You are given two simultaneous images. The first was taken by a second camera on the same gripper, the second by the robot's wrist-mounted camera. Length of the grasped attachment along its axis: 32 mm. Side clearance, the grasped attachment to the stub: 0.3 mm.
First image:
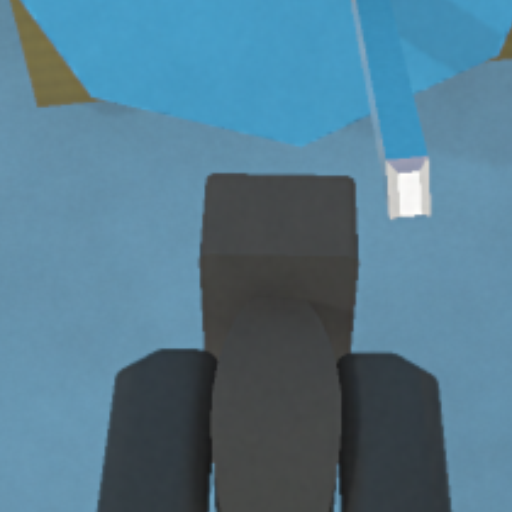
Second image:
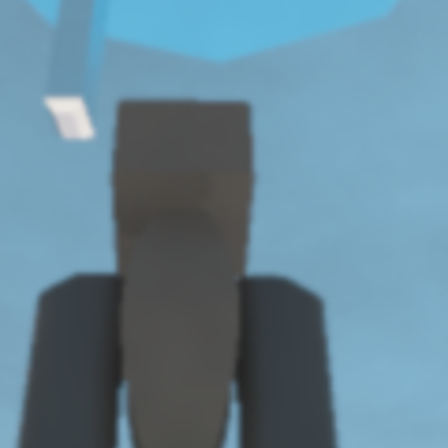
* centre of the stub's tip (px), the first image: [409, 194]
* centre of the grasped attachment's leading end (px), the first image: [279, 233]
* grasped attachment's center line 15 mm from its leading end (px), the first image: [276, 380]
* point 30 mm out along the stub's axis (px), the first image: [465, 456]
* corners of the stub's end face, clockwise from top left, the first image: [398, 173], [419, 171], [421, 214], [400, 216]
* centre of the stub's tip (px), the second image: [68, 125]
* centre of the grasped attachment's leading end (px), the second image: [183, 153]
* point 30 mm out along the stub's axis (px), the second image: [25, 433]
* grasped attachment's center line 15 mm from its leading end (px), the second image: [180, 284]
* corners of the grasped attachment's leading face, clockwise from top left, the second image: [116, 96], [252, 98], [243, 205], [121, 203]
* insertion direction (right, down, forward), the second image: [0.05, -0.83, 0.56]
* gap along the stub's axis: 3.5 mm
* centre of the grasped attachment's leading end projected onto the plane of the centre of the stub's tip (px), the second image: [185, 122]
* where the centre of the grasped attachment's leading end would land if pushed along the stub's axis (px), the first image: [278, 209]
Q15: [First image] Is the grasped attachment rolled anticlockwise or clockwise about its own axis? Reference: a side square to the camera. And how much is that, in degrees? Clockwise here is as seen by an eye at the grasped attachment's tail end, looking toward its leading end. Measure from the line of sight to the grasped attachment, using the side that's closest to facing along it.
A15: 0 deg
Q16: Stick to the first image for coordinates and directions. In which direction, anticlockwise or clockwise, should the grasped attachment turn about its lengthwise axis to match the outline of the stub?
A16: anticlockwise
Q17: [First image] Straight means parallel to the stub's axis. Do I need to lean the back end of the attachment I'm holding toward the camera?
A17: Yes.
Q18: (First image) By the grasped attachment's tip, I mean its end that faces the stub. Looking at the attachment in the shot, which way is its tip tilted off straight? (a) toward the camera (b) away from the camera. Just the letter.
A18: a
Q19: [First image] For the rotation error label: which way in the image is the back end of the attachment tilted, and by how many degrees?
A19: Left, 4°
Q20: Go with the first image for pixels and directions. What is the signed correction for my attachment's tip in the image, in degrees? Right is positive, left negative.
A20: -4°
